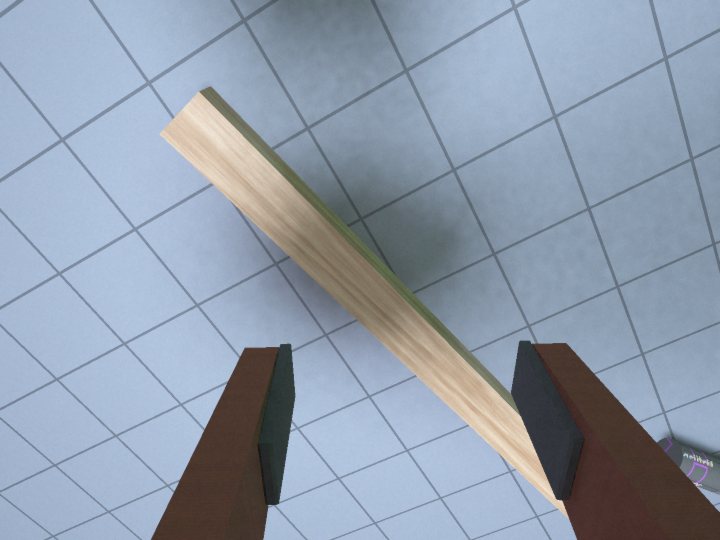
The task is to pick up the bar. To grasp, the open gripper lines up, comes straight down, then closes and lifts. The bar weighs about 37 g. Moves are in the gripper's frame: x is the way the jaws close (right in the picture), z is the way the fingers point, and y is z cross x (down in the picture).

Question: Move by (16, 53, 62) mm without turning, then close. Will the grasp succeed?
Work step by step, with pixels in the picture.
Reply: Open fingertips: (362, 380) and (488, 378)
Their height above the table: 21 mm
Way in: clear.
Between the pads: nothing. They close 7 mm short of it.
Answer: No.

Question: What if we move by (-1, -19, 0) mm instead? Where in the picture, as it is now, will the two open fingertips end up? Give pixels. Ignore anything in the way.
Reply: (284, 290) and (523, 287)

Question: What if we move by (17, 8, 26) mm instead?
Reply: (371, 333) and (546, 330)

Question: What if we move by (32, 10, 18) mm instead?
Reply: (428, 355) and (612, 352)
